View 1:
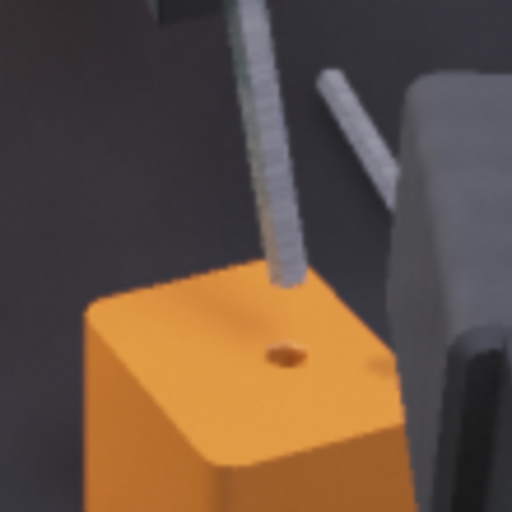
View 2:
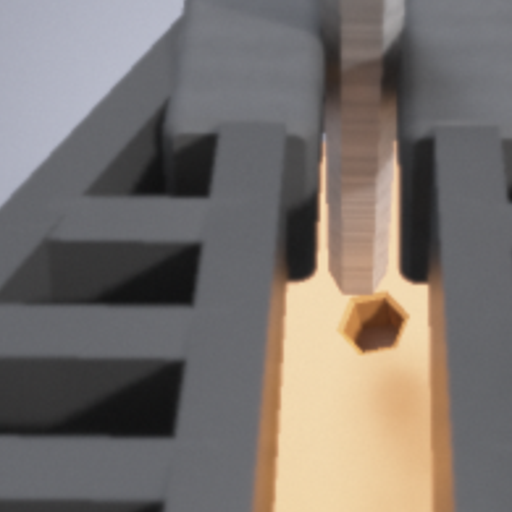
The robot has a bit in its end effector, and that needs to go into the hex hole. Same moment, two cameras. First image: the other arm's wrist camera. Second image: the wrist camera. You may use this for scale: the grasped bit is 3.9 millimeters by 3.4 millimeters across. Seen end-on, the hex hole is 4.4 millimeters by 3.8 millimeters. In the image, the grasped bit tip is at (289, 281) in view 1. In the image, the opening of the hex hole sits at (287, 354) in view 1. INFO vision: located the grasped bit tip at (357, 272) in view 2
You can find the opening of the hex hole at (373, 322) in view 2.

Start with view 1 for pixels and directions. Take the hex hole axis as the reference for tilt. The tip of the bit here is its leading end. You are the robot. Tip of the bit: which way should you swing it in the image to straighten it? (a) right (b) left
b

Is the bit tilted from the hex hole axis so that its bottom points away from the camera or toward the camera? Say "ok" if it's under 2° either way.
toward

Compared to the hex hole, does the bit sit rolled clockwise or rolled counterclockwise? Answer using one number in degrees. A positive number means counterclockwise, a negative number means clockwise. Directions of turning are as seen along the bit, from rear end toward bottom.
-10.0

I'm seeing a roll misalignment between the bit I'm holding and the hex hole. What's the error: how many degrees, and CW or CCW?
10.0° CW
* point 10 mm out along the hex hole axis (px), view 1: (290, 269)
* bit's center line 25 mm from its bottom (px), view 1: (252, 47)
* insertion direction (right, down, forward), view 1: [0.00, 0.85, 0.52]
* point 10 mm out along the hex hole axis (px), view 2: (354, 259)
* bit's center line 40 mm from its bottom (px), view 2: (362, 16)
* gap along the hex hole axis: 8.5 mm
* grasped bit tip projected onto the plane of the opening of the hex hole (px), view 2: (373, 325)
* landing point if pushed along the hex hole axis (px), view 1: (286, 353)
